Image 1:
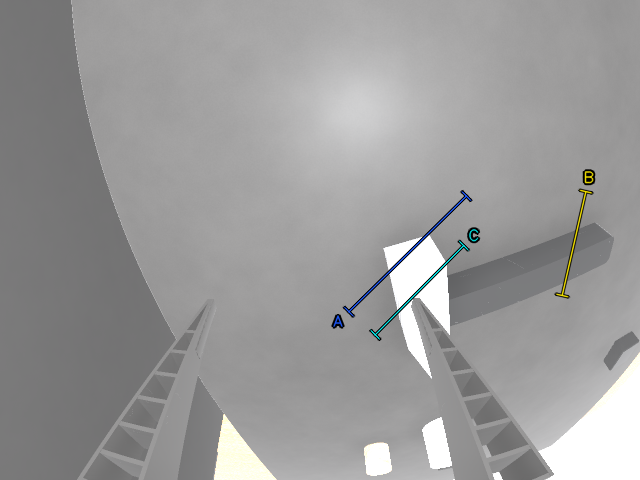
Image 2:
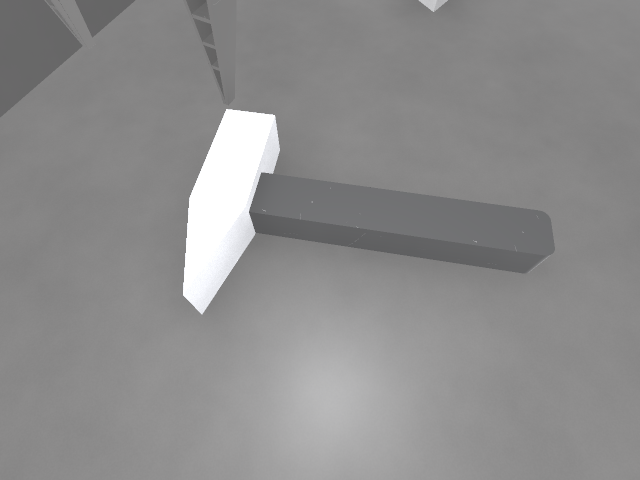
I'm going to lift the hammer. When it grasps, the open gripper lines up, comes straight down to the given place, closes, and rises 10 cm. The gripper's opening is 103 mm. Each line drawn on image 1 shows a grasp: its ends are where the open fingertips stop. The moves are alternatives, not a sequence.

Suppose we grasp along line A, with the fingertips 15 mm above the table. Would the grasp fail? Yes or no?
Yes

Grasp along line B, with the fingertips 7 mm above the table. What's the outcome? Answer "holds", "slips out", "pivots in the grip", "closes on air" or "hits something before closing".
pivots in the grip
